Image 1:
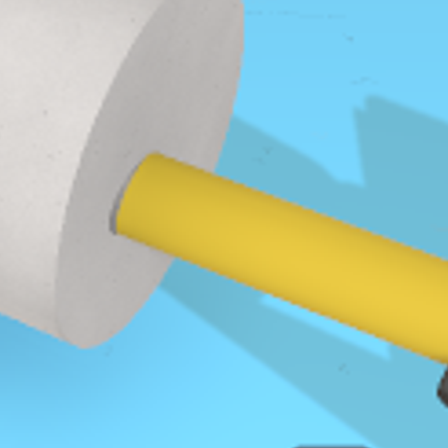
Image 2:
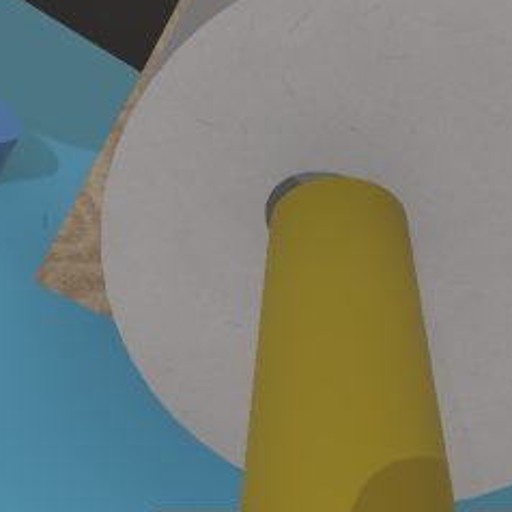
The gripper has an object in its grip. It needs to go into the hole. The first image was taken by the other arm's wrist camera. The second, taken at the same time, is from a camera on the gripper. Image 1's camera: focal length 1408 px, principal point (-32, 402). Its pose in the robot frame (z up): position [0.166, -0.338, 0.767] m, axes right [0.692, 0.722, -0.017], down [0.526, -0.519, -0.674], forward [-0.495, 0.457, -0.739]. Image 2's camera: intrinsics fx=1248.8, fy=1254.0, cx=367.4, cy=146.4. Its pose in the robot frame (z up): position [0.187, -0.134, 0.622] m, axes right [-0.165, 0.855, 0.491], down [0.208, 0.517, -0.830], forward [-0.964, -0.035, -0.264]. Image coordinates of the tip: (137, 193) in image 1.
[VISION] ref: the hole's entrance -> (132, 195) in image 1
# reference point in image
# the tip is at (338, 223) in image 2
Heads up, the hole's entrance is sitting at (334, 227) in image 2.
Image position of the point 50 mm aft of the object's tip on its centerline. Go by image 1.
(342, 272)
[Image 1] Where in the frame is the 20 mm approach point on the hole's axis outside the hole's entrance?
(211, 226)
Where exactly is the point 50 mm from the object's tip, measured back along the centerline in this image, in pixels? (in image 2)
(343, 391)
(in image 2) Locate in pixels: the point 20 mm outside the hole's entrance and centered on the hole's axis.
(335, 282)
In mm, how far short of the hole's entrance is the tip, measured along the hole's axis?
1.1 mm
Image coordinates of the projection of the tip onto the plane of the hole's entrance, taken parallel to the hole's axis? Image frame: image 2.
(338, 220)
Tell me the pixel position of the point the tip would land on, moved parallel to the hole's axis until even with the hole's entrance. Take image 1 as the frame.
(133, 191)
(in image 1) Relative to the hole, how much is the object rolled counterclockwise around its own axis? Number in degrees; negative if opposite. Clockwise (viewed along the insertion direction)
+30
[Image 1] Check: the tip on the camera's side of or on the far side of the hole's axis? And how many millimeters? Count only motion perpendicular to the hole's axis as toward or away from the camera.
camera's side, 0.8 mm
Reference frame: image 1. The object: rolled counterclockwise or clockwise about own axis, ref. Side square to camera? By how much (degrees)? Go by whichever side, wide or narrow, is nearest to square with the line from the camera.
clockwise, 19°
